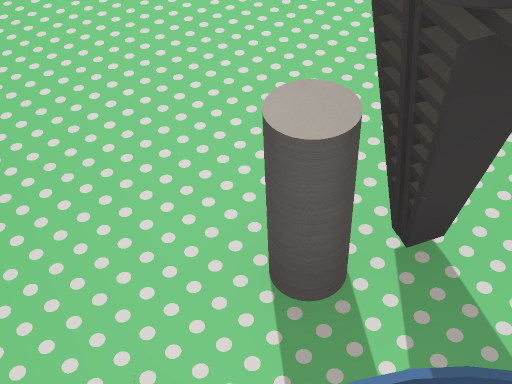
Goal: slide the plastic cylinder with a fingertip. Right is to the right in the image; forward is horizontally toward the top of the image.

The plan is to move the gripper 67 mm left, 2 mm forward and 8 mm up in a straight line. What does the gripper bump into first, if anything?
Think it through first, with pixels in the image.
Path of the gripper's tip: (417, 231) to (255, 219)
Height above the table: 7 mm to 15 mm
After 18 mm, a finger hits the plastic cylinder at (356, 95).
Answer: The plastic cylinder
